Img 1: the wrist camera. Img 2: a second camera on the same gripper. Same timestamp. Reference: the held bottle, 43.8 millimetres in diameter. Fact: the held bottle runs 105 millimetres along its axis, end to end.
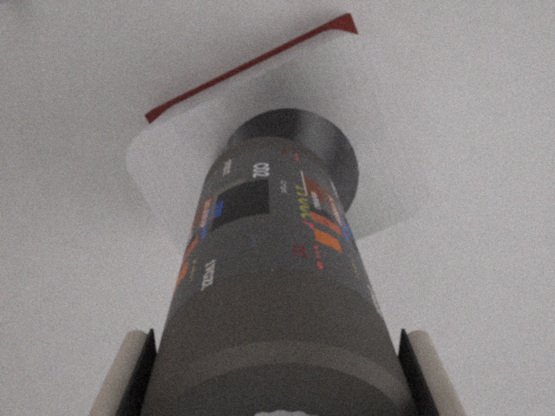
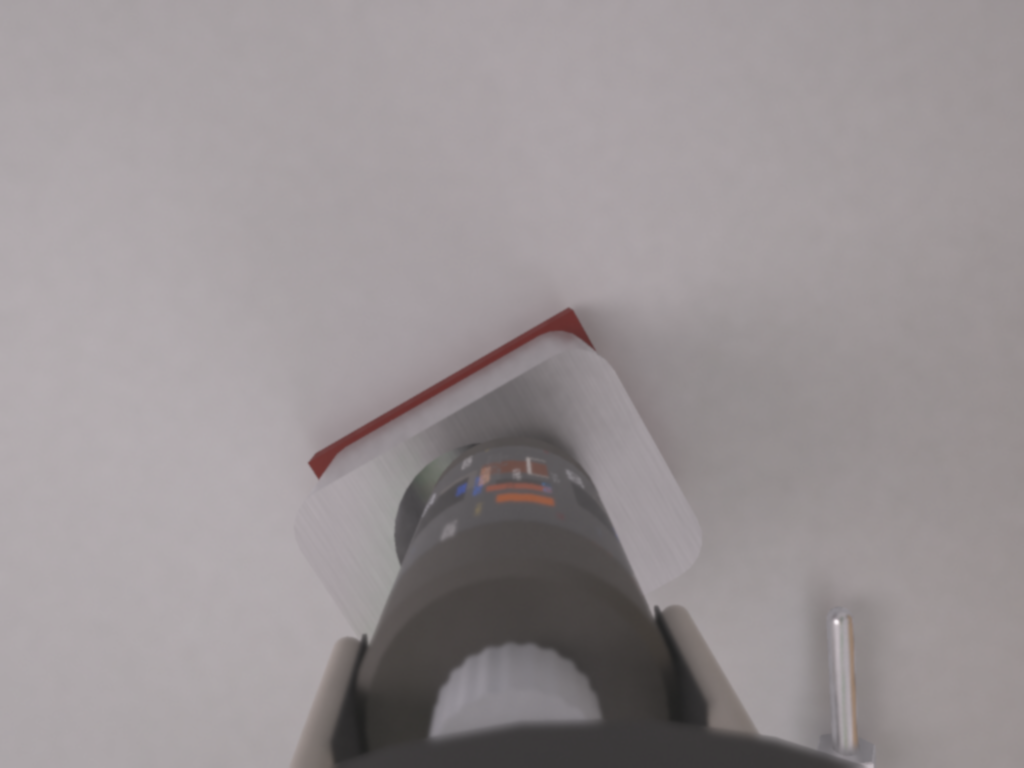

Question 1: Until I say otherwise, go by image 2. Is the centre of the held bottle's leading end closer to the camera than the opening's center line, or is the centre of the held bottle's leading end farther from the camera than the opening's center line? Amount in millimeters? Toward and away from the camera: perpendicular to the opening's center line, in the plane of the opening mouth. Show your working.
Image 2: leading end at (514, 522), opening at (489, 534)
Image 1: leading end at (268, 197), opening at (287, 179)
Let g be the gap along the axis, d the offset away from image 2's camera, and s the offset to the right in image 2
s ≈ 6.6 mm
In image 2 it looks -2.7 mm out along the axis: 0.34 g + 0.94 d - 0.04 s = -2.7
In image 1 it looks 5.7 mm out along the axis: 0.34 g - 0.94 d - 0.07 s = 5.7
Solving: g = 5.5 mm, d = -4.6 mm
So: Closer, 4.6 mm
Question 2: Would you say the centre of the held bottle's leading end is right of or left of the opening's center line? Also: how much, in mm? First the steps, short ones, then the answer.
Leading end at (514, 522), opening at (489, 534)
Gap along the axis ≈ 5.4 mm
Pushed straight in, it lands at (513, 515)
Its miss has a component of 25.8 px right
Scale that way ≈ 3.93 px/mm
Offset = 25.8 / 3.93 = 6.6 mm
So: Right, 6.6 mm
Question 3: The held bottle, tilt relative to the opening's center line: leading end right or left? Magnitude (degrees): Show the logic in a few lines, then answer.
Leading end at (514, 522)
50 mm back along its center line: (515, 598)
If it were straight, that would be at (526, 612)
The difference has a component of 10.0 px left
At about 5.4 px/mm, that's 10.0 / 5.4 = 1.9 mm
Its rear end leans asin(1.9 / 50) = 2° that way, so its leading end points right
So: Right, 2°
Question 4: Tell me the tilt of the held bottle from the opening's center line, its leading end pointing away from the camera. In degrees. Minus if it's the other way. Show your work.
Leading end at (514, 522)
50 mm back along its center line: (515, 598)
If it were straight, that would be at (526, 612)
The difference has a component of 14.3 px closer to the camera
At about 5.08 px/mm, that's 14.3 / 5.08 = 2.8 mm
Its rear end leans asin(2.8 / 50) = 3° that way, so its leading end points farther from the camera
So: 3
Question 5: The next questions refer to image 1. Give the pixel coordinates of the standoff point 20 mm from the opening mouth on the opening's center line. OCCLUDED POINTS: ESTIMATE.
(289, 201)
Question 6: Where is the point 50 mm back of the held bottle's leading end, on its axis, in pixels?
(272, 287)
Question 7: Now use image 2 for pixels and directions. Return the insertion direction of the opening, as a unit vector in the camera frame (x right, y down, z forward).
[-0.04, -0.16, 0.99]
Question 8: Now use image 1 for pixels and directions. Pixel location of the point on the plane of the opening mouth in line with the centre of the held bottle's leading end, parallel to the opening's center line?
(268, 191)
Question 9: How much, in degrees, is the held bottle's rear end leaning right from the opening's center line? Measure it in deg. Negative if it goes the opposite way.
2
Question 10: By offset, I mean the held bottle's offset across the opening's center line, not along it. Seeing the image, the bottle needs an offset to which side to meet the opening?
The right
